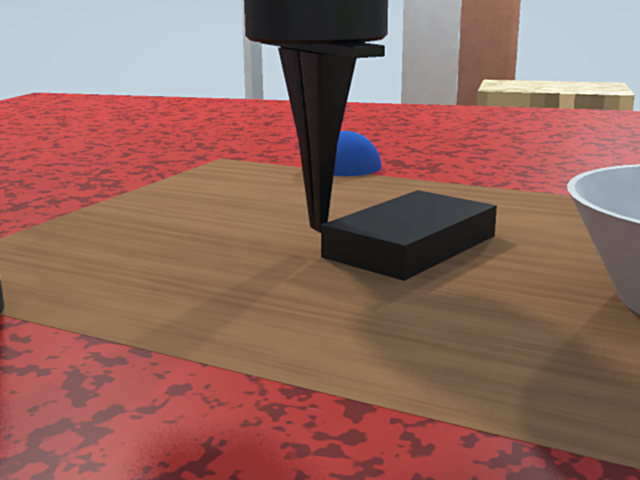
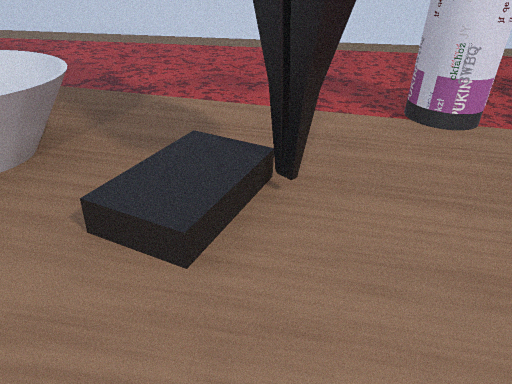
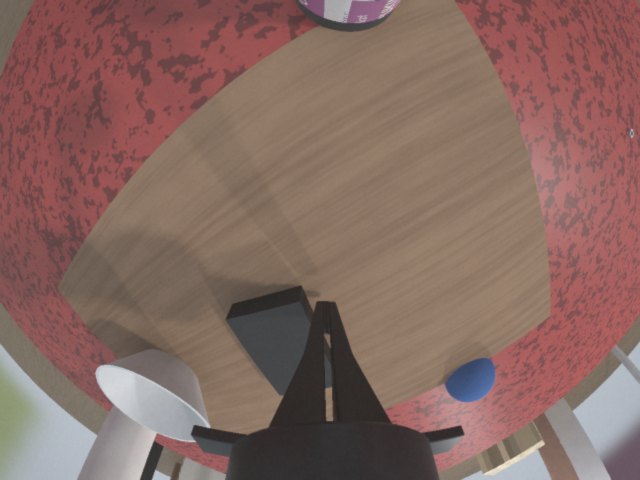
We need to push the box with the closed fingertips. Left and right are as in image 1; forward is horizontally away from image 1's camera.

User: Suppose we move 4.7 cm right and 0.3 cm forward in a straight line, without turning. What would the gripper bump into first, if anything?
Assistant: The box
